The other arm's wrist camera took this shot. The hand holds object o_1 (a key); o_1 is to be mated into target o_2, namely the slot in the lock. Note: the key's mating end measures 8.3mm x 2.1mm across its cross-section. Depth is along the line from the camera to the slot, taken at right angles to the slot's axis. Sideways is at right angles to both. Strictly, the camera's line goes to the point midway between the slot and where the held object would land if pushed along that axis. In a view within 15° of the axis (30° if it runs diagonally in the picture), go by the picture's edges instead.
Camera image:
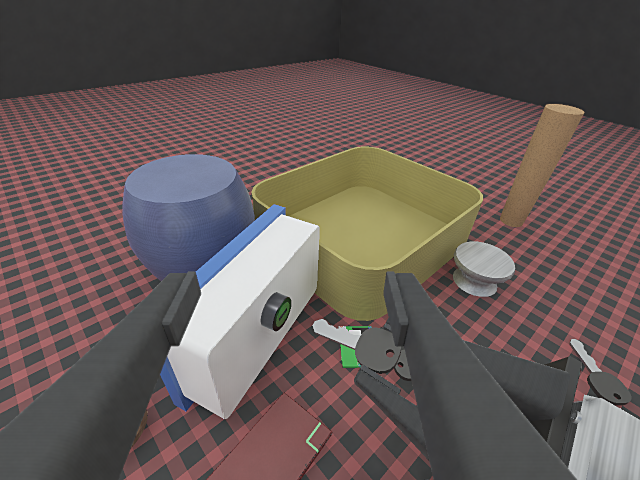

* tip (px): (314, 324)
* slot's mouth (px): (282, 314)
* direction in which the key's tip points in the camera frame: [-0.86, -0.23, 0.45]
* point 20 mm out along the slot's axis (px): (315, 328)
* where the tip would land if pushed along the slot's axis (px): (282, 311)
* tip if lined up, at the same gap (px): (313, 327)
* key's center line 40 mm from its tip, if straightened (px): (386, 354)

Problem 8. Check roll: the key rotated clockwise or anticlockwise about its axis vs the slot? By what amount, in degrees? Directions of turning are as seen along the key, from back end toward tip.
Unclear from this view: probably between 9° anticlockwise and 38° anticlockwise. A closer look or another angle would help.

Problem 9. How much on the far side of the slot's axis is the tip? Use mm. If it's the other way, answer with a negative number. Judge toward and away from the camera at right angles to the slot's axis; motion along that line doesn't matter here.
-2.2

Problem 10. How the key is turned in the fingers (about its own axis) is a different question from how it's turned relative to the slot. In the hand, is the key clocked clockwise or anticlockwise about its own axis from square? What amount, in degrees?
Can't tell exactly from this view: somewhere between 21° clockwise and 9° anticlockwise. A closer look or another angle would help.

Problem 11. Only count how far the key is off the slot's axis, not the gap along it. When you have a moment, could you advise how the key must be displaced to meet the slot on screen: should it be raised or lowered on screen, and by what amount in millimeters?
Lowered, 1.6 mm

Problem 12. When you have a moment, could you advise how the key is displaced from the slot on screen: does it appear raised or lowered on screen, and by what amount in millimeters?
Raised, 1.6 mm

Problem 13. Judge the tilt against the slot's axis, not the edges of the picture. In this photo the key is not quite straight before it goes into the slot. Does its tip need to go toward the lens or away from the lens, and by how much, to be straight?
Toward the lens, 9°

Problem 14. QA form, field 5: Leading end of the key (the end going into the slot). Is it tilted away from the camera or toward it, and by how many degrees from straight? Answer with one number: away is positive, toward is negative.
9°
